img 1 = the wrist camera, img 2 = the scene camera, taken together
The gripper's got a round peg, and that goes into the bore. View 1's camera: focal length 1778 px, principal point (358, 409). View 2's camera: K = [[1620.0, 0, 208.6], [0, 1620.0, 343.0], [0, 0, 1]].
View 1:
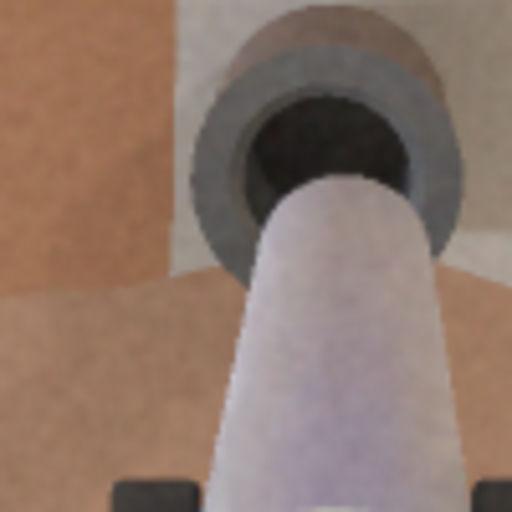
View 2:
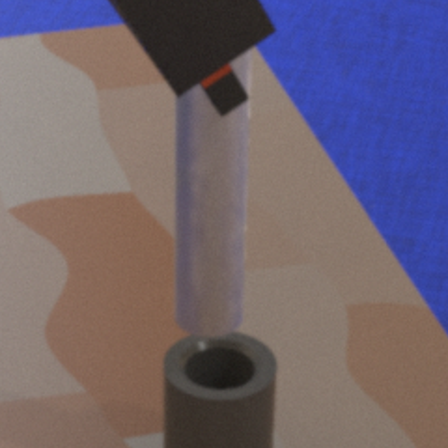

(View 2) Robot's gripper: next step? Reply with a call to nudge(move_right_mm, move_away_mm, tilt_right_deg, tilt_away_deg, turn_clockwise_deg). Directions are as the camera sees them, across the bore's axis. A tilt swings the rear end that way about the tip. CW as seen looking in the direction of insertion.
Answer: nudge(4.1, 4.4, 0, 0, 0)

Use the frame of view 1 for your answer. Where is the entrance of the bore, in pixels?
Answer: (327, 183)

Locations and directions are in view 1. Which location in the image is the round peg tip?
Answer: (344, 260)

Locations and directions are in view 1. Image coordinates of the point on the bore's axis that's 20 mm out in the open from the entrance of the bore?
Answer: (324, 214)

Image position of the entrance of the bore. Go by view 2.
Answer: (220, 364)

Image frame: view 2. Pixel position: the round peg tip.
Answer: (208, 316)

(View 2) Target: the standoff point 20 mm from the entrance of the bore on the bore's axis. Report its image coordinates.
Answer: (221, 317)

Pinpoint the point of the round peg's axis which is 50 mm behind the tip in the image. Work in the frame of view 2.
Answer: (211, 188)

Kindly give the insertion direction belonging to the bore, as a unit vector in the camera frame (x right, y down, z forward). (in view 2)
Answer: [-0.01, 0.80, 0.60]

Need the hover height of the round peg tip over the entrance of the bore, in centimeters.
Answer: 2.33 cm

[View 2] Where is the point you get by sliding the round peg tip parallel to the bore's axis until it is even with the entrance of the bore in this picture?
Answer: (207, 371)

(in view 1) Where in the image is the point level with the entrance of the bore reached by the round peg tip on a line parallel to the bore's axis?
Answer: (345, 220)
